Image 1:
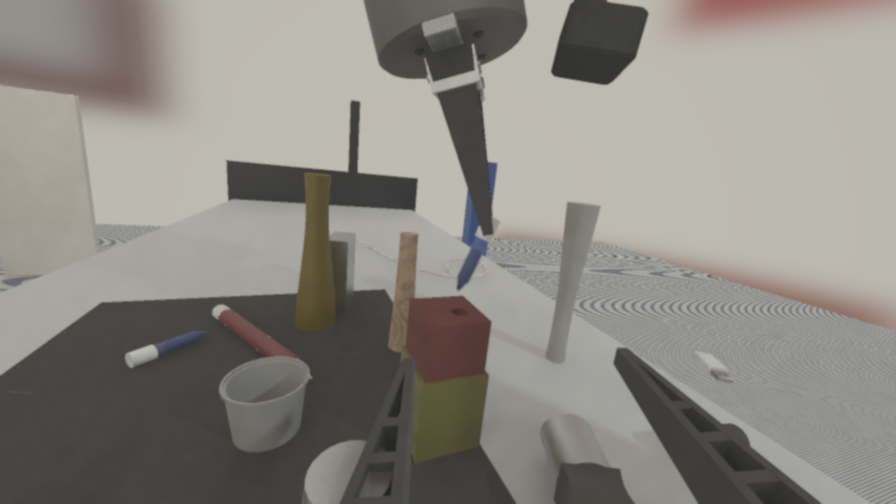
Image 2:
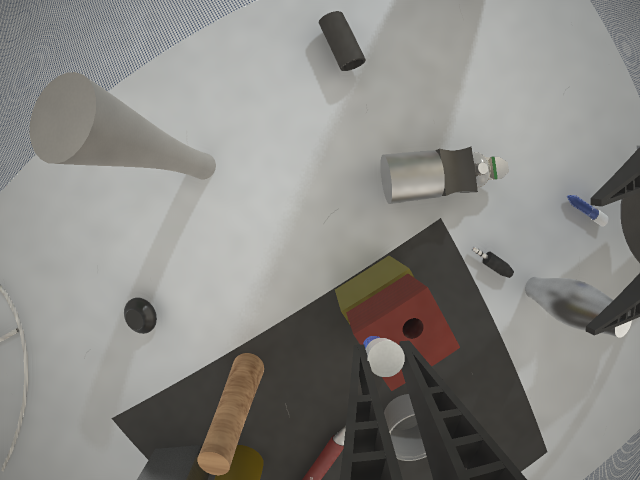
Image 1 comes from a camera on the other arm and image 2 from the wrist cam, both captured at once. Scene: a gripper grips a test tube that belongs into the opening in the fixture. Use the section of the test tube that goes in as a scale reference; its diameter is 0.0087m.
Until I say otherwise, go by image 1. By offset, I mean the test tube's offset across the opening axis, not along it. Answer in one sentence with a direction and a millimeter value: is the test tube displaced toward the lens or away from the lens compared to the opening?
It is displaced 19.6 mm away from the lens.
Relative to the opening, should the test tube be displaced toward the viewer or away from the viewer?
Toward the viewer
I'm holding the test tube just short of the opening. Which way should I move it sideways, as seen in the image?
Right.
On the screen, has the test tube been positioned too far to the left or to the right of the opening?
It has been positioned too far to the left.
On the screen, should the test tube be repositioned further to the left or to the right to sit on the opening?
It should be repositioned further to the right.
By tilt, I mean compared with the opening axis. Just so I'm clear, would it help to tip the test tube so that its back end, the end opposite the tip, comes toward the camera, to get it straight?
Yes
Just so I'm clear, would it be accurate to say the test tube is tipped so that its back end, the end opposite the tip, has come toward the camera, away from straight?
No
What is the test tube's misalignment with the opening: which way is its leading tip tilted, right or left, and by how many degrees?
Left, 19 degrees
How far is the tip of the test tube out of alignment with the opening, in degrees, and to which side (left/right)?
19 degrees, left
